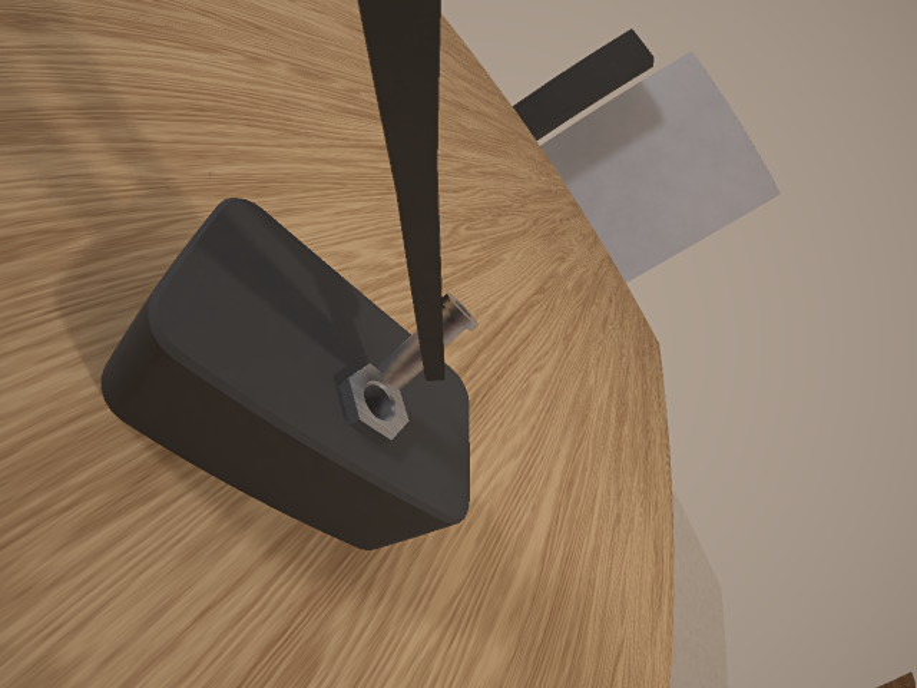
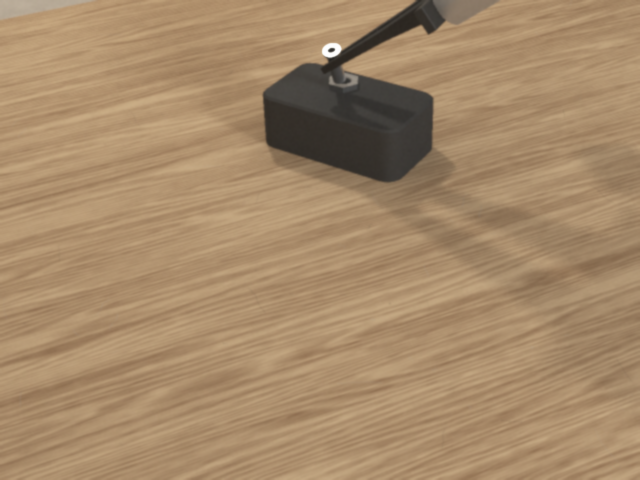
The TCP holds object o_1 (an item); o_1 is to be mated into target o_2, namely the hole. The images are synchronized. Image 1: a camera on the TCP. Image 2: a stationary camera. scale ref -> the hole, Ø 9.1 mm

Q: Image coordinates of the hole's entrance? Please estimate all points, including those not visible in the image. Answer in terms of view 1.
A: (380, 400)

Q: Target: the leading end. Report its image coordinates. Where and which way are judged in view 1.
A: (390, 377)

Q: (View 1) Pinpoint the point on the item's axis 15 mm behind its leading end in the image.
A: (435, 335)

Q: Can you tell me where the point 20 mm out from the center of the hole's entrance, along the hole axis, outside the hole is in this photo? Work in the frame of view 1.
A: (445, 363)

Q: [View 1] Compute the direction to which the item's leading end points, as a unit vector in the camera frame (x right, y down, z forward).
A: [-0.72, 0.67, 0.19]

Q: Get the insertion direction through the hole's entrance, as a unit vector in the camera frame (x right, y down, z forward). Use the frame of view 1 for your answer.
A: [-0.77, 0.45, 0.45]

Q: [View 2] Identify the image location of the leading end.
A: (339, 79)

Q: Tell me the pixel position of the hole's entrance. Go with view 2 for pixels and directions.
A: (343, 80)

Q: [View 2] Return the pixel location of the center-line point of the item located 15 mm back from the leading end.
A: (334, 61)

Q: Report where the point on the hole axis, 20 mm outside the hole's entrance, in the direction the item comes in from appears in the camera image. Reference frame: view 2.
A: (342, 49)

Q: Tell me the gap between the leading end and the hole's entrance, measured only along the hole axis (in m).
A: 0.003

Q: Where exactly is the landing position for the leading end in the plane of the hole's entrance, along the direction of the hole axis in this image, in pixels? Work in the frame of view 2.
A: (339, 83)

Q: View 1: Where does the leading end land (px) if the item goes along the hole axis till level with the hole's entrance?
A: (381, 382)

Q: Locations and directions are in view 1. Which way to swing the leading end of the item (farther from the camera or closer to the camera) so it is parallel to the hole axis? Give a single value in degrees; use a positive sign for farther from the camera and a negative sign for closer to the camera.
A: +15.4

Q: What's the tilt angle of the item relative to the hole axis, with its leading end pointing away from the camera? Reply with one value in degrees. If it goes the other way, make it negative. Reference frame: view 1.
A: -15.4

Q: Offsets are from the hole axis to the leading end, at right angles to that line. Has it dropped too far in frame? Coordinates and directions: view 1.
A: No

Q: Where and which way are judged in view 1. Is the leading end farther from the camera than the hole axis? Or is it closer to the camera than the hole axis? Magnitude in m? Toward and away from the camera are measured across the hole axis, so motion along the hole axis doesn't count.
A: 0.004 m farther

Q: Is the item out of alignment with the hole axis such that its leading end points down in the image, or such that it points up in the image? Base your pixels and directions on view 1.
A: Down

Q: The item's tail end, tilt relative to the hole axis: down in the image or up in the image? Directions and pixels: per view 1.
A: Up

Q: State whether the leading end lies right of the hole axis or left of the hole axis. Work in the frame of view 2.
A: Left

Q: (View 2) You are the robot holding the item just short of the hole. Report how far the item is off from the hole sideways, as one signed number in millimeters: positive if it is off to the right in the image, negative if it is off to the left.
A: -3 mm
